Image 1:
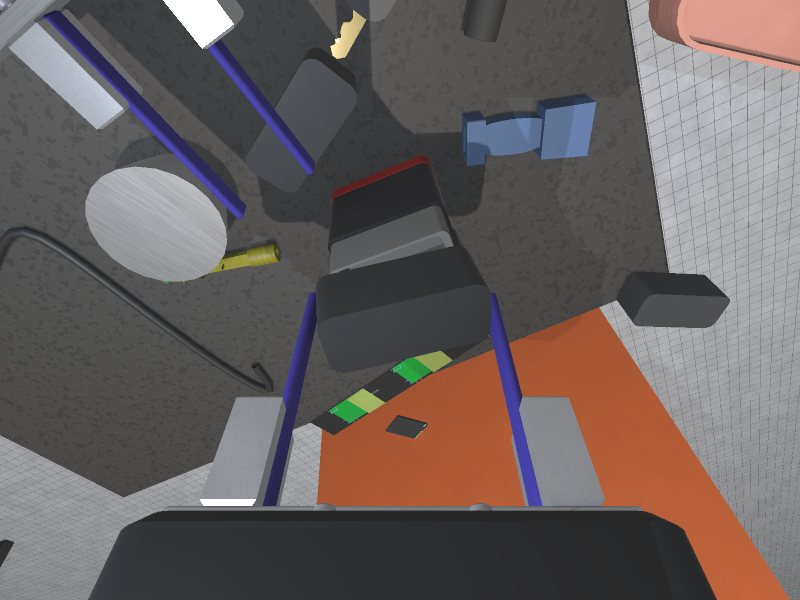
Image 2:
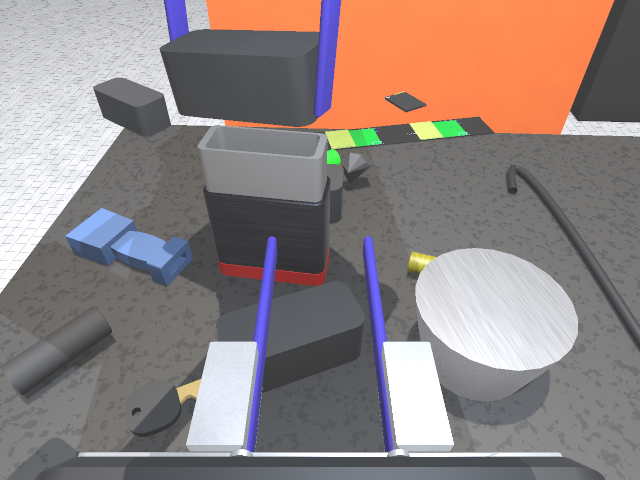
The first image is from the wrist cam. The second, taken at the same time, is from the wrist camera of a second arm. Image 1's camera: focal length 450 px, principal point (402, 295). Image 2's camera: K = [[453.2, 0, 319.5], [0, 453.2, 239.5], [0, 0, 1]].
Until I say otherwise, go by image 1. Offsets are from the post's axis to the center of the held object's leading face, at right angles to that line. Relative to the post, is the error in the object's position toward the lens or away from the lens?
Toward the lens
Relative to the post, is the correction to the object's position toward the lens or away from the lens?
Away from the lens
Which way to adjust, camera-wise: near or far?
Far.
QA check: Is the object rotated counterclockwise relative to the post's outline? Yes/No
No
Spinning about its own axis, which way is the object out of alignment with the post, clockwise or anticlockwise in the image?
It's out clockwise.
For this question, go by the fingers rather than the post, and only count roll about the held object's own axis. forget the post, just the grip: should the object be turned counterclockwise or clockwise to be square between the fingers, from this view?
clockwise
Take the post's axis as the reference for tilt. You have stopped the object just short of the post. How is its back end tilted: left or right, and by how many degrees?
Right, 6°
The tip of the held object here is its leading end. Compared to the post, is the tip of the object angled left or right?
Left.
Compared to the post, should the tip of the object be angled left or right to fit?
Right.
